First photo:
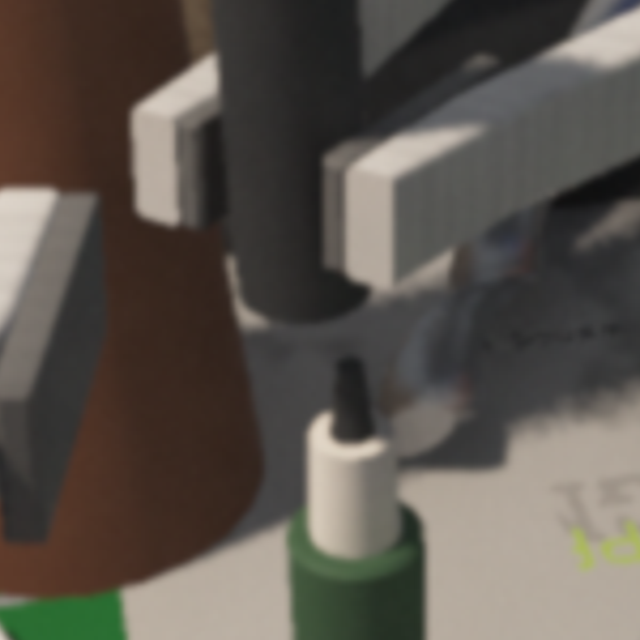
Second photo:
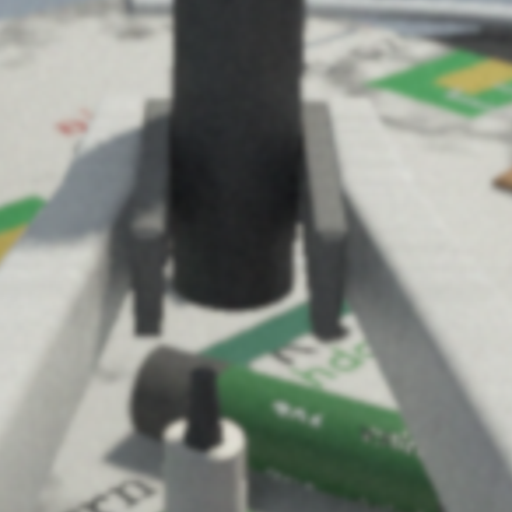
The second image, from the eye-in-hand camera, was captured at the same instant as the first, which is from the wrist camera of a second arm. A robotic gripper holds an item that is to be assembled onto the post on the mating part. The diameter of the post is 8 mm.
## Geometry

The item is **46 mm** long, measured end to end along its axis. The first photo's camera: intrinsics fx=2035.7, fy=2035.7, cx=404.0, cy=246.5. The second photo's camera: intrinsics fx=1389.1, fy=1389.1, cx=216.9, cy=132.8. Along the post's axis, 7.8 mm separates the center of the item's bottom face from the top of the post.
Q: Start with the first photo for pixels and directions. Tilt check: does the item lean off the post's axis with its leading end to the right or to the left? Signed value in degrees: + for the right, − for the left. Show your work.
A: Leading end at (306, 289)
20 mm back along its center line: (290, 69)
If it were straight, that would be at (295, 69)
The difference has a component of 5.2 px to the left
At about 13.05 px/mm, that's 5.2 / 13.05 = 0.4 mm
Its top leans asin(0.4 / 20) = 1° that way, so its leading end points to the right
Answer: 1

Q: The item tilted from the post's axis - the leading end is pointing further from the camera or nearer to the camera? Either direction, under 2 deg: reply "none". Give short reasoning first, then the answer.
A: If it were straight, the item would be seen about 58° from end-on
It's seen about 58° from end-on
Its top leans 58 - 58 = 0°
Answer: none

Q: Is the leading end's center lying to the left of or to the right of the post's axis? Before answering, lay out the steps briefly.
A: Leading end at (306, 289), post at (349, 364)
Gap along the axis ≈ 7.8 mm
Pushed straight on, it lands at (309, 368)
Its miss has a component of 40.0 px to the left
Scale that way ≈ 11.93 px/mm
Offset = 40.0 / 11.93 = 3.4 mm
Answer: left
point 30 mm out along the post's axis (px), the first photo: (338, 41)
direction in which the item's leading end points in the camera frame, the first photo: [0.04, 0.86, 0.52]
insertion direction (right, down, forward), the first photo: [0.02, 0.85, 0.52]
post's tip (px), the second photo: (203, 373)
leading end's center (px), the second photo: (232, 284)
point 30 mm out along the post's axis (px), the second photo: (201, 57)
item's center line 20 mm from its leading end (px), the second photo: (237, 73)
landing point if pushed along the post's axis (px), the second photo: (232, 361)
